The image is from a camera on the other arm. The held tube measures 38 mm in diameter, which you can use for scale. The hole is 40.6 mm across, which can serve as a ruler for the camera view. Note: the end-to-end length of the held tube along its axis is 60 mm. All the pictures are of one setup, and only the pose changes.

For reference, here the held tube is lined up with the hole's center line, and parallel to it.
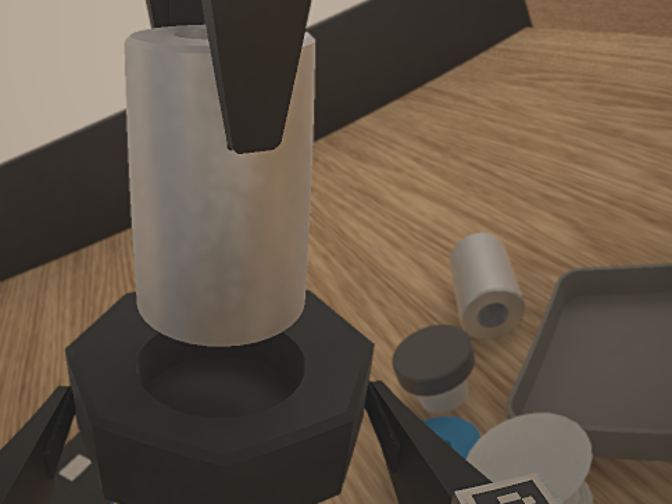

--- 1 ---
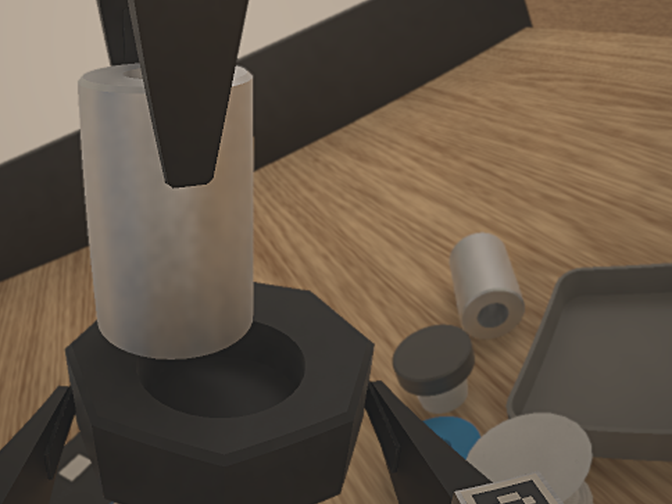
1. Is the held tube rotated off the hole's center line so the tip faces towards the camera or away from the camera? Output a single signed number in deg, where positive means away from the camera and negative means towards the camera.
-2

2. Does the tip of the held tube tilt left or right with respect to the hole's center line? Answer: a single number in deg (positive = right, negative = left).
1

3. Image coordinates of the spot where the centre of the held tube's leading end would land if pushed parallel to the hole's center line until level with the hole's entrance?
[176, 346]

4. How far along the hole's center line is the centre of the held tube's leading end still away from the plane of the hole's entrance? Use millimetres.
10 mm

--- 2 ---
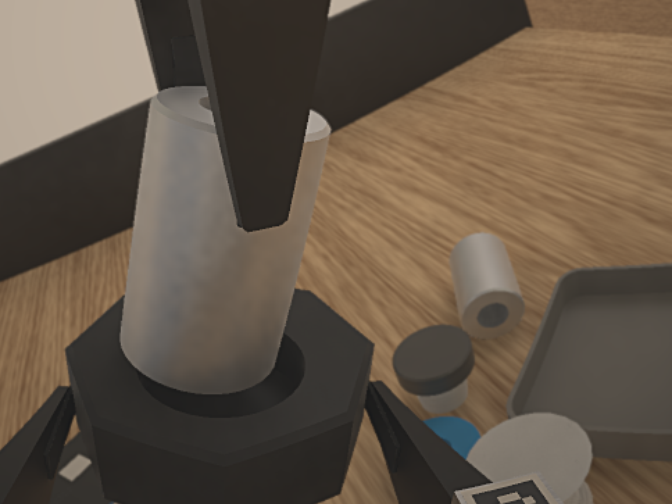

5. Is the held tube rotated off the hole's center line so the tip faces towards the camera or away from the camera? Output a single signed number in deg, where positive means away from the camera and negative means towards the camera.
0

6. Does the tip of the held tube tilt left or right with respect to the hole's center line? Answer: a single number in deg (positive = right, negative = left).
-9

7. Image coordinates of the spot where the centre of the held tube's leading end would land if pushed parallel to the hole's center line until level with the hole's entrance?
[199, 356]

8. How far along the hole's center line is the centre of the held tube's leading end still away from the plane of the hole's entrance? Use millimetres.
4 mm

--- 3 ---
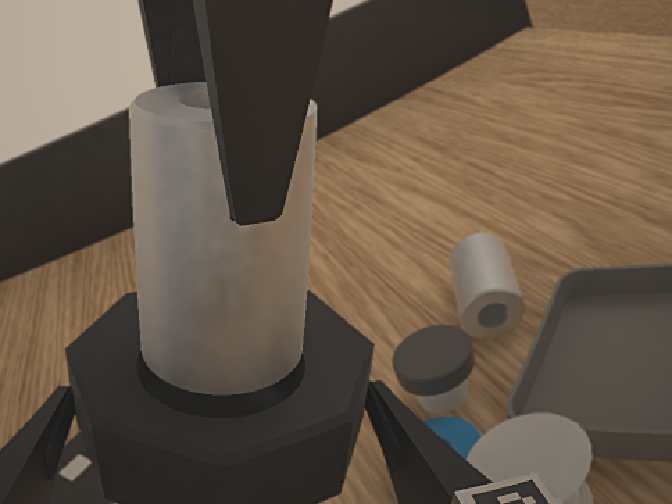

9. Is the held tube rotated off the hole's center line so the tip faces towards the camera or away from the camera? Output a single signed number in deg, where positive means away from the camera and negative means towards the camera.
0

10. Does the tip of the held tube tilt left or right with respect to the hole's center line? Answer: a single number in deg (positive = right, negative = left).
0

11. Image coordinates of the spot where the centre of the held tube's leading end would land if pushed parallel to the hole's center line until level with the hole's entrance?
[221, 363]

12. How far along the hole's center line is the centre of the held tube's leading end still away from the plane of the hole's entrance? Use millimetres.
6 mm

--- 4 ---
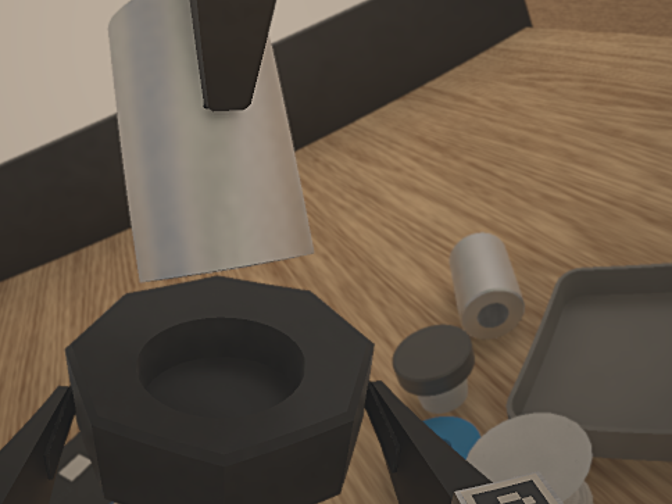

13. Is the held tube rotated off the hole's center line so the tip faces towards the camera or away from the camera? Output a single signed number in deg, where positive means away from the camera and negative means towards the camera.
-30

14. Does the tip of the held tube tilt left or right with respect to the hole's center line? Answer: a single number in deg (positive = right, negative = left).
9

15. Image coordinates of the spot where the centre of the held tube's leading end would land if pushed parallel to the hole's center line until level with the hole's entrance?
[227, 371]

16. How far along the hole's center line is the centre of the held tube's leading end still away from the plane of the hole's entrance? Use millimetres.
29 mm

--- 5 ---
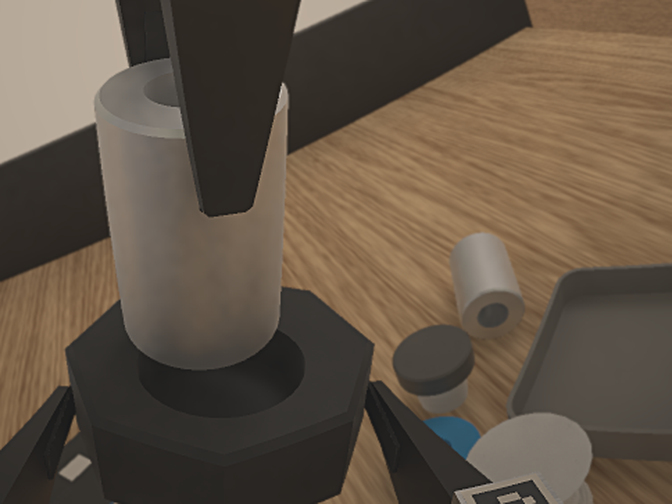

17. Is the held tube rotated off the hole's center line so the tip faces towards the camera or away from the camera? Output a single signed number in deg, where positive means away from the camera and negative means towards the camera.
11

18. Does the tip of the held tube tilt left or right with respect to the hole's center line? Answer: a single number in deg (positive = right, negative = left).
1

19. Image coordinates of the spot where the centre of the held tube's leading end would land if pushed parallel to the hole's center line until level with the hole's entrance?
[202, 345]

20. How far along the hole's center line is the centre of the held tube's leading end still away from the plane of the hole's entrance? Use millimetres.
10 mm

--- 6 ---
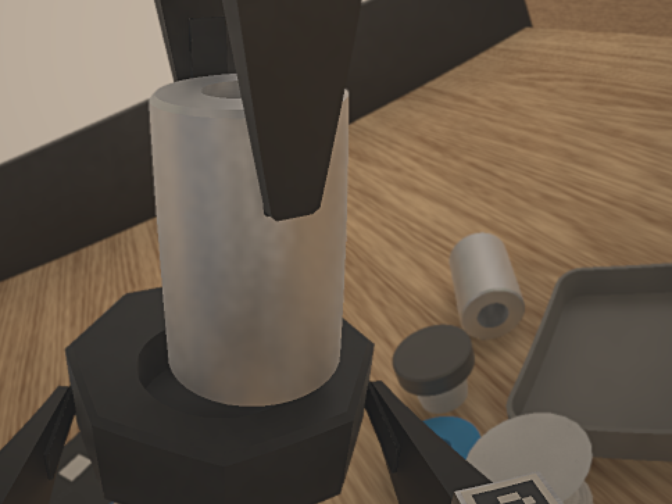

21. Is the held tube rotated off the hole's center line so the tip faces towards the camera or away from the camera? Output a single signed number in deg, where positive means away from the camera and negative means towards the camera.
-1

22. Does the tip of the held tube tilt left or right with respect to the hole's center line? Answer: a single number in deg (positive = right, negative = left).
2

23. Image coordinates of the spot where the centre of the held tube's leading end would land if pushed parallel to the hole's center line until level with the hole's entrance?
[253, 383]

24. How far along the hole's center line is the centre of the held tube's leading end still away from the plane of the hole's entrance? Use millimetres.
10 mm

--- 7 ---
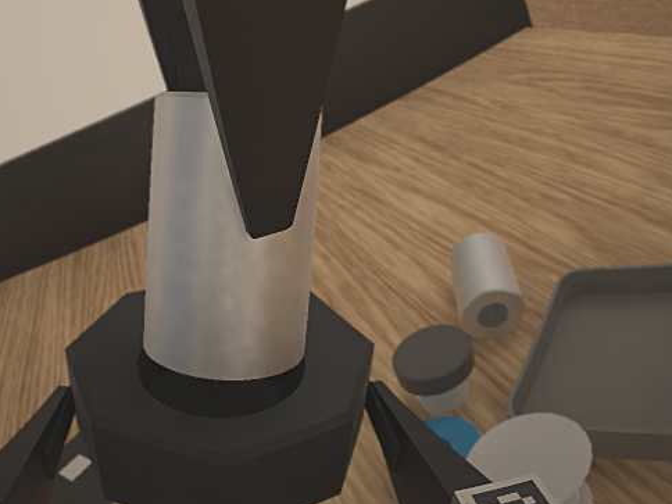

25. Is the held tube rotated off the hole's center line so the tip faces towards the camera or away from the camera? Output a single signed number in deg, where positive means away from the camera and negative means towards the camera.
-14

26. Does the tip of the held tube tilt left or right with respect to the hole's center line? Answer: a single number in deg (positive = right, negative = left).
-3

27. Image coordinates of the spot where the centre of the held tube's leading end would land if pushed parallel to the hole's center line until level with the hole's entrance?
[223, 362]

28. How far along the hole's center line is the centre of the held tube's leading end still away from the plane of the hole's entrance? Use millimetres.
5 mm
